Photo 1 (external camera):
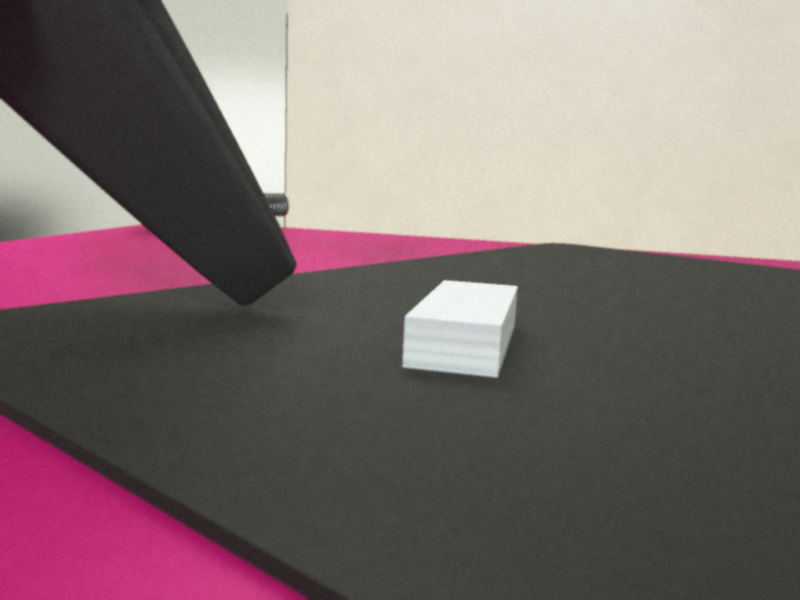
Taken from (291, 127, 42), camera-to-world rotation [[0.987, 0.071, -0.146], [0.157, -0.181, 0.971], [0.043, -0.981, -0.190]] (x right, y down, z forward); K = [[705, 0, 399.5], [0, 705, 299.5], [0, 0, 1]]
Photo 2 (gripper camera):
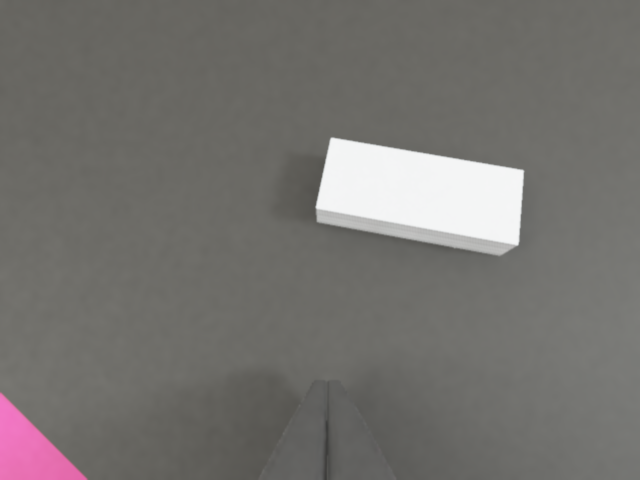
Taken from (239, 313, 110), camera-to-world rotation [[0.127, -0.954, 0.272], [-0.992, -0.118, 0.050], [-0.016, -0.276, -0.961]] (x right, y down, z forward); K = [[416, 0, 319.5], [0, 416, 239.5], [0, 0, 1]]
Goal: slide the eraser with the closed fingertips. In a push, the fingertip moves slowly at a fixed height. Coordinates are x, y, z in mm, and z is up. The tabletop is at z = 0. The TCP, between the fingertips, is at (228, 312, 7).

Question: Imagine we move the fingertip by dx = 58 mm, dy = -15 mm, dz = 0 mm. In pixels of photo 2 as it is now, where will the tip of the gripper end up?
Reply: (409, 183)

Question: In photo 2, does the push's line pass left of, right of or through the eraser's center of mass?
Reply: Left of it

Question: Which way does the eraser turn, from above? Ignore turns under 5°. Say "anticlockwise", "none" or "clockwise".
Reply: clockwise

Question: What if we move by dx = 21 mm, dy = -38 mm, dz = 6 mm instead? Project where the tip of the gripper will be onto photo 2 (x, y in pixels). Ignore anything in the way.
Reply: (505, 333)
